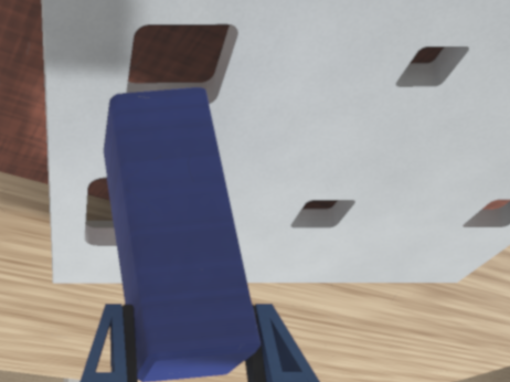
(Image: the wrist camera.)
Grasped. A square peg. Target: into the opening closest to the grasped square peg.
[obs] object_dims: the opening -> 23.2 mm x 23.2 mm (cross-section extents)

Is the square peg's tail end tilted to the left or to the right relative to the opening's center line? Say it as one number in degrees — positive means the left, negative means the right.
-4
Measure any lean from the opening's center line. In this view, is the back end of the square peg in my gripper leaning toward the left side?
No
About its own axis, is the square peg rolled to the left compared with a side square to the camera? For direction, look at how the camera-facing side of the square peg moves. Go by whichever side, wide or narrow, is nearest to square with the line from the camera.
no
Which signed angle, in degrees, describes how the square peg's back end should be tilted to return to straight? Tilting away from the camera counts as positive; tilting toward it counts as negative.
-6°
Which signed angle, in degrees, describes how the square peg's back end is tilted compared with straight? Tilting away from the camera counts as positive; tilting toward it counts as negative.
+6°
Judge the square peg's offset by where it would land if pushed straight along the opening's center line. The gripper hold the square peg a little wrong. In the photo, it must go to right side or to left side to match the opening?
Right side
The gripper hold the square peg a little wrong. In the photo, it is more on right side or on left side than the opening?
Left side
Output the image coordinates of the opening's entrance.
x=178, y=68
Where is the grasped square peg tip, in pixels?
x=150, y=119
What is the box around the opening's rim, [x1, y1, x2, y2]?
[124, 23, 242, 105]
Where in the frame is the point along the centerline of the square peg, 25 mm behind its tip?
x=167, y=217
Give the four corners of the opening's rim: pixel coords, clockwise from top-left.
x=135, y=24, x=242, y=23, x=214, y=105, x=124, y=105
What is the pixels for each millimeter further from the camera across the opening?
3.4
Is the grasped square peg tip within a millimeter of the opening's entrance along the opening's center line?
no
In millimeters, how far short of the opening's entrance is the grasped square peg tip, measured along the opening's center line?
16 mm
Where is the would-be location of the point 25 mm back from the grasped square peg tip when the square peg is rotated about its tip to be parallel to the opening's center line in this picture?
x=157, y=212
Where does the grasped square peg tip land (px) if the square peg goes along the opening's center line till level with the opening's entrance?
x=146, y=68
